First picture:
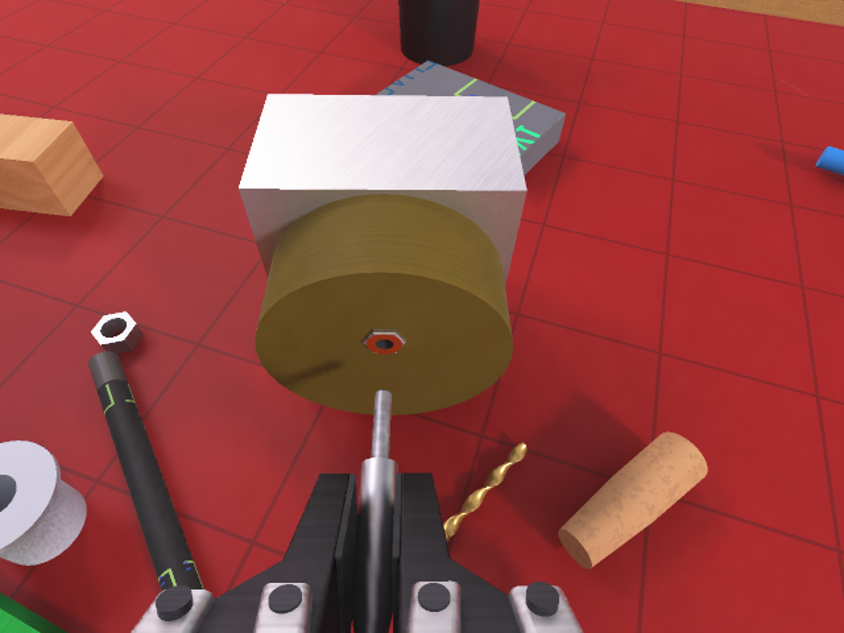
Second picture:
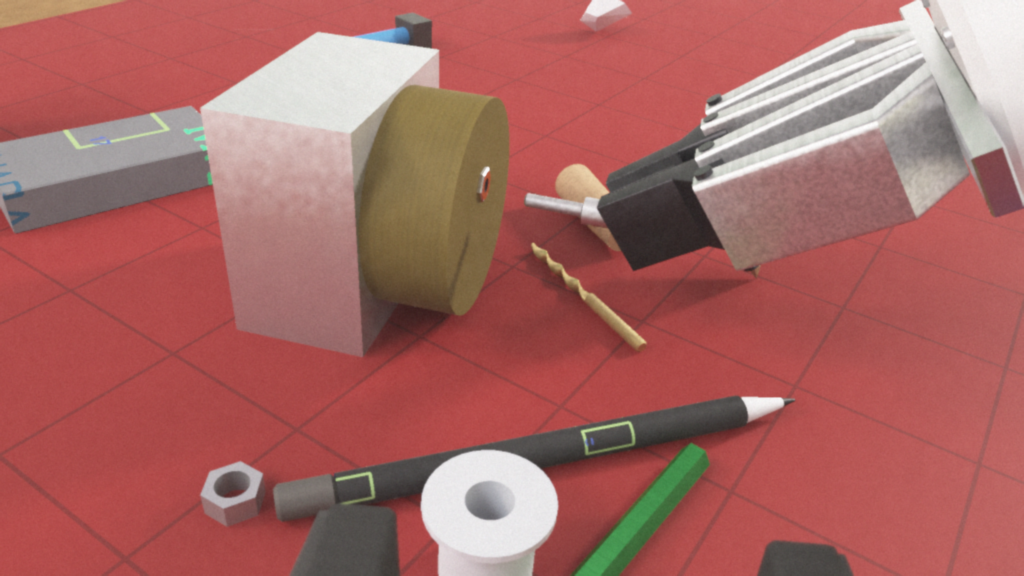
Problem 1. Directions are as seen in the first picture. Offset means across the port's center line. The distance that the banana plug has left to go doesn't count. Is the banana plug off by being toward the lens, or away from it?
Away from the lens, 2.5 mm.
